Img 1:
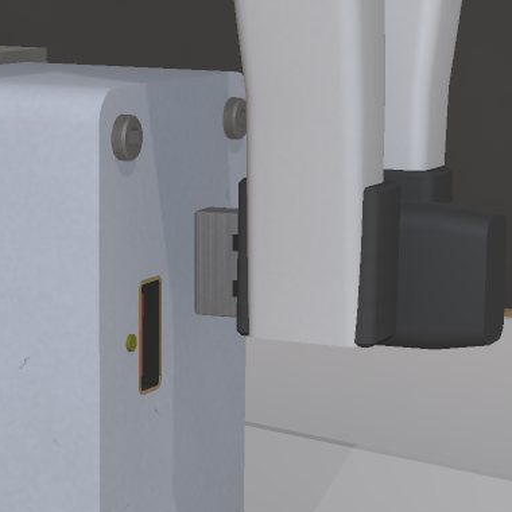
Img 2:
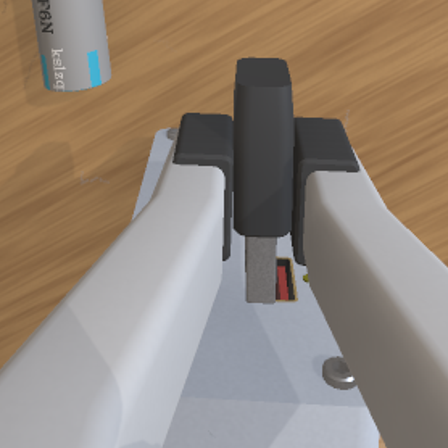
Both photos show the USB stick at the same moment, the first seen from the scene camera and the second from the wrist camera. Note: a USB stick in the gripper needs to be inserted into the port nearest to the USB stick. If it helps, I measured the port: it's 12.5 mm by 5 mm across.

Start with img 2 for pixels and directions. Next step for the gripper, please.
Shift the USB stick 3.0 mm right and 8.8 mm away from the camera. Then slide it straight in.
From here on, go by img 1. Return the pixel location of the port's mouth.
[150, 335]
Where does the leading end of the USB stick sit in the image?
[201, 260]
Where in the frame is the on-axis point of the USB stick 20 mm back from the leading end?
[364, 271]
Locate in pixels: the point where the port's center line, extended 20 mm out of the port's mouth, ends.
[310, 350]
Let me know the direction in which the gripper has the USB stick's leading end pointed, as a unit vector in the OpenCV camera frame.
[-0.93, -0.09, 0.34]
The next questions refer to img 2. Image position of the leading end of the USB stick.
[259, 280]
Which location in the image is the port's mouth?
[277, 278]
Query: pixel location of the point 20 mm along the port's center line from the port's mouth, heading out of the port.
[282, 170]
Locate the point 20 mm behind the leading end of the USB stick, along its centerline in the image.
[261, 165]
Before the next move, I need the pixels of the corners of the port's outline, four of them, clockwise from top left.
[262, 257], [289, 258], [295, 300], [264, 299]
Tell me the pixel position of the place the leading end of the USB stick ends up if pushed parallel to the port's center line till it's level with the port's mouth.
[258, 308]
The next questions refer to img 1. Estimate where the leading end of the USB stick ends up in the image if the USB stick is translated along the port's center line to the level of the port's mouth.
[163, 257]
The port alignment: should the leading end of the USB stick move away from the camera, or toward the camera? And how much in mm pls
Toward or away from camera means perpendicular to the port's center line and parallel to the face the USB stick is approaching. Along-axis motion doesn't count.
Toward, 2.0 mm
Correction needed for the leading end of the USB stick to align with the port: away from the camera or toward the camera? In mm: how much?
Toward, 2.0 mm
